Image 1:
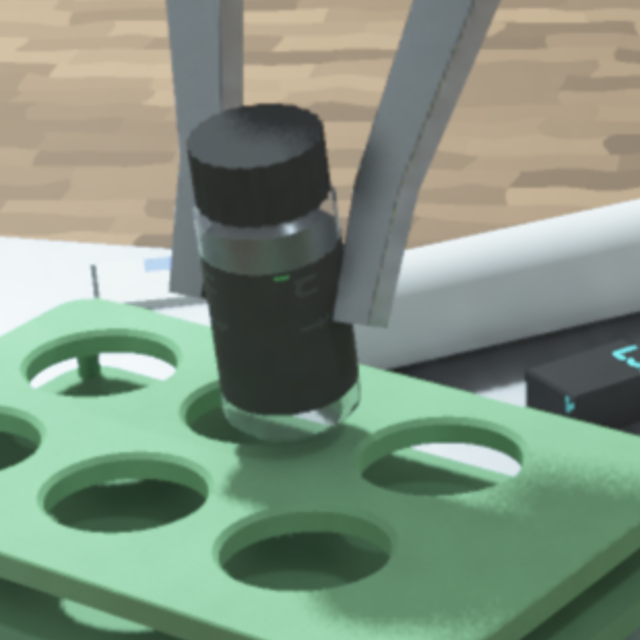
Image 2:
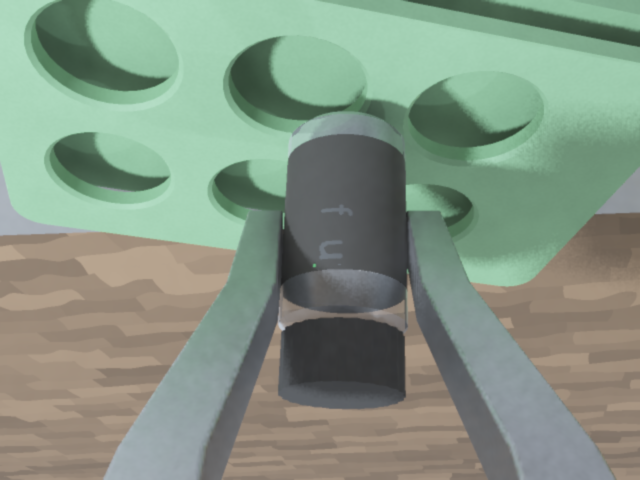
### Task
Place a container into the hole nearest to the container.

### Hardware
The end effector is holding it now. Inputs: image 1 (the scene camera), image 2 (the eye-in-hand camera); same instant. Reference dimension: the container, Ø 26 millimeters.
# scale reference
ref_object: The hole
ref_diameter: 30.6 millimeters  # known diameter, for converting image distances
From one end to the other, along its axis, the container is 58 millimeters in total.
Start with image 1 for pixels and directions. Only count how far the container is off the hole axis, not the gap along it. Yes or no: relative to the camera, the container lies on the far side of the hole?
No

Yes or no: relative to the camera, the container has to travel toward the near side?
No

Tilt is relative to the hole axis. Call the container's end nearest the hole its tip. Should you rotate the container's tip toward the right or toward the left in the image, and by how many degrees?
Toward the left, 3.5°

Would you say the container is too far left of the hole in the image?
No

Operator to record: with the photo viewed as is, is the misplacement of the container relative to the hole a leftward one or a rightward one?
Rightward

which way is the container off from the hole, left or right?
right

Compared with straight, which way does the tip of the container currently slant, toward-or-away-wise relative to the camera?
Away from the camera

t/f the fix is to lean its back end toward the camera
false
